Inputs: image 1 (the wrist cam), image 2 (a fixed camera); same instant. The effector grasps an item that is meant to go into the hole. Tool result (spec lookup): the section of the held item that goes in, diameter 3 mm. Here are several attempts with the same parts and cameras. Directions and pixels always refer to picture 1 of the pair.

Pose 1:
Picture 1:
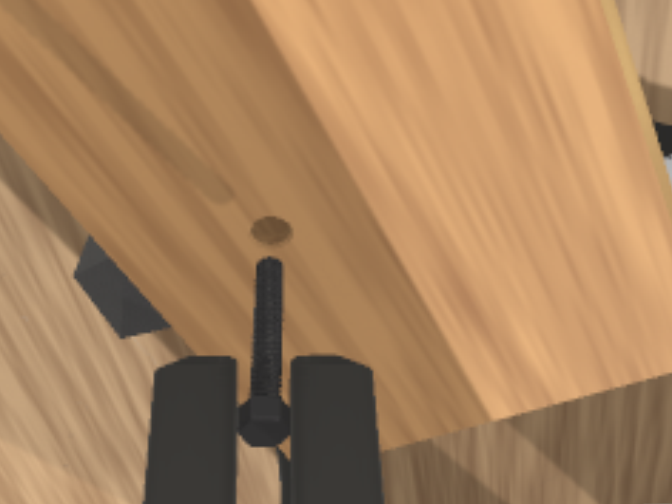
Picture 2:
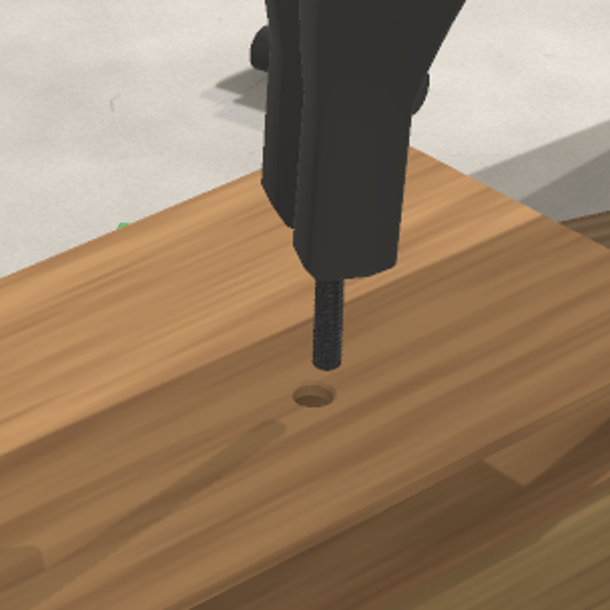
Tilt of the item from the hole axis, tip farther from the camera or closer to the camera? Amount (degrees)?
farther, 2°
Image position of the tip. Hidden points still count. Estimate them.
(270, 265)
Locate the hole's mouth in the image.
(270, 232)
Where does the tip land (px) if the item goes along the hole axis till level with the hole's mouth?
(270, 241)

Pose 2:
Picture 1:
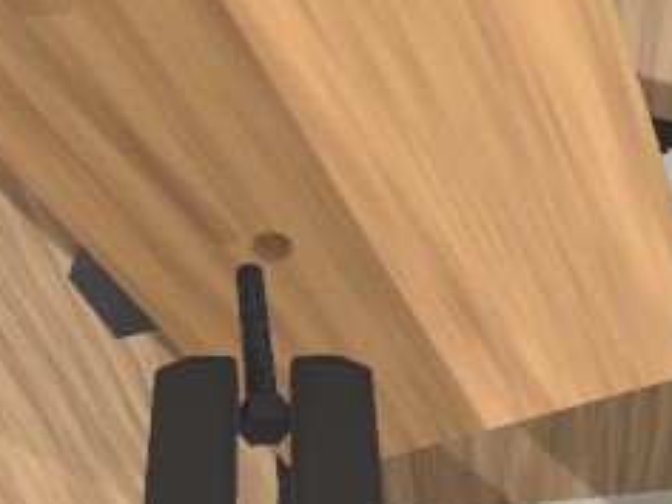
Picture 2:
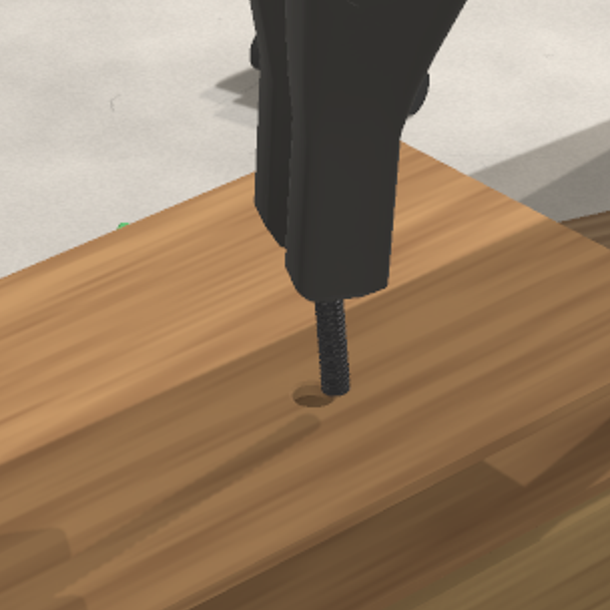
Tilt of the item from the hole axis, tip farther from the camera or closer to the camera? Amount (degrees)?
farther, 6°
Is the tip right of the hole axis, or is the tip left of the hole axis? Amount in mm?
left, 2.3 mm
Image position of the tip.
(249, 272)
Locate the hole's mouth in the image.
(271, 248)
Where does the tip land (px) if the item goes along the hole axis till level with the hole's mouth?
(249, 259)

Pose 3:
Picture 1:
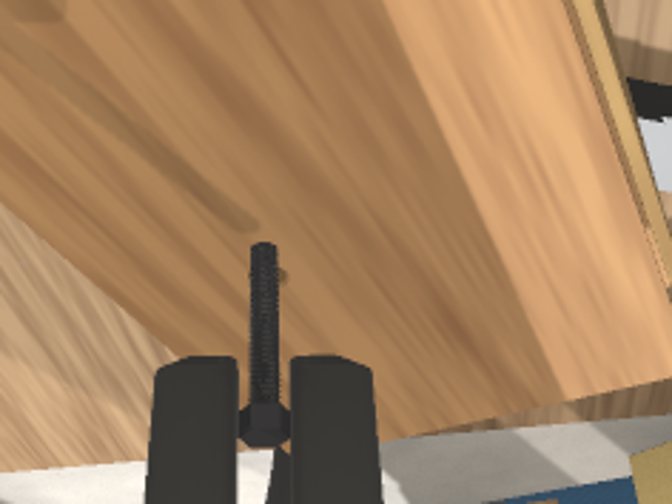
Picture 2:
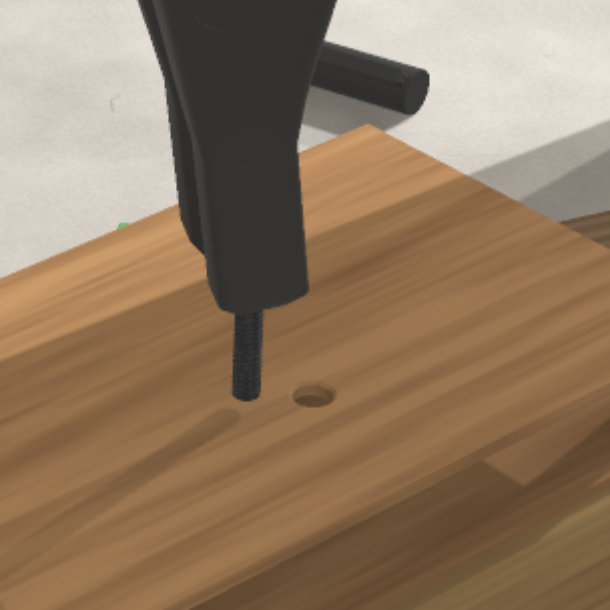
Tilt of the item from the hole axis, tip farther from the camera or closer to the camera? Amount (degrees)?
0°
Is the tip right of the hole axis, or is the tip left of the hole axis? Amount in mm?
left, 0.3 mm
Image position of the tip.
(264, 249)
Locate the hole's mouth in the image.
(267, 278)
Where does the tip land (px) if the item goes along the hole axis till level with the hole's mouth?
(264, 239)
